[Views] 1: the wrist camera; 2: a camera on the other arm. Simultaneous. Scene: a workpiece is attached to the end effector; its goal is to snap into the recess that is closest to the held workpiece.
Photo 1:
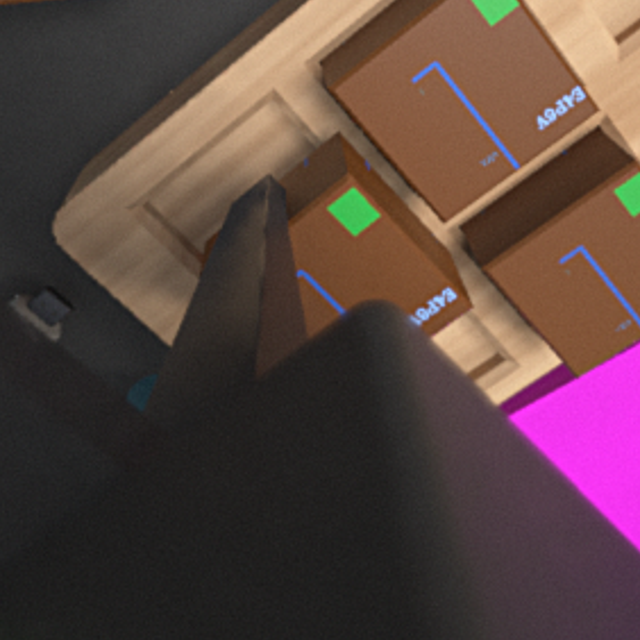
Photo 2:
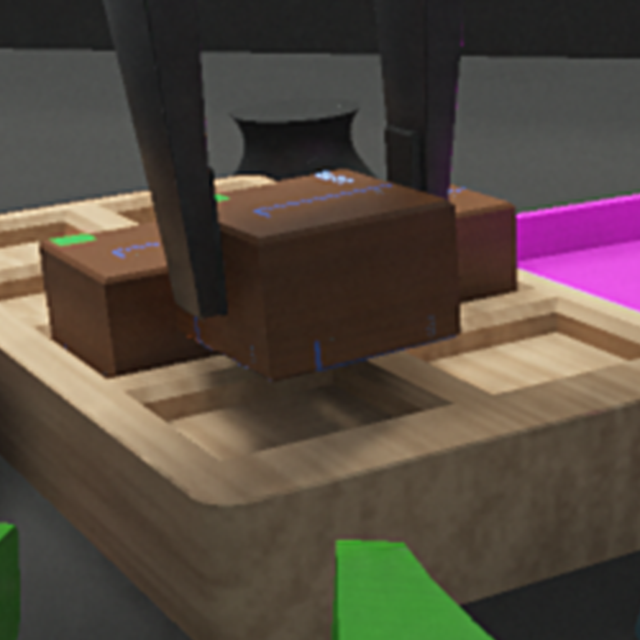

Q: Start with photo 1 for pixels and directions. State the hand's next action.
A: Move the workpiece 12 mm left and 3 mm to the near side. Then guide it straight in.
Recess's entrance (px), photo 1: [263, 218]
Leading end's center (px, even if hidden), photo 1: [328, 244]
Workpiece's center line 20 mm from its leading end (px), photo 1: [336, 301]
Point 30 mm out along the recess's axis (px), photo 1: [261, 303]
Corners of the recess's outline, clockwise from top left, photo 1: [140, 210], [272, 102], [383, 226], [254, 321]
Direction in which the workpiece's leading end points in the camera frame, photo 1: [-0.04, -0.36, 0.93]
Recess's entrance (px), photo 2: [283, 397]
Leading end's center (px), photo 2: [317, 336]
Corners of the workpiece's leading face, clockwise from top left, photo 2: [184, 334], [354, 296], [455, 337], [273, 382]
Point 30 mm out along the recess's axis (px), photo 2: [265, 196]
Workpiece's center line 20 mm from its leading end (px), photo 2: [305, 207]
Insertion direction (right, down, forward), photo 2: [0.05, 0.91, 0.40]
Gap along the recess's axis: 6 mm
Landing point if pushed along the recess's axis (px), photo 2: [319, 371]
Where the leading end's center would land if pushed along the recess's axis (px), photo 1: [326, 230]
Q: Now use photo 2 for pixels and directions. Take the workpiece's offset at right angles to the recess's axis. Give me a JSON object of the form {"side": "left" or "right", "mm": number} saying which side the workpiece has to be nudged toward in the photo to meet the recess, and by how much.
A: {"side": "left", "mm": 6}
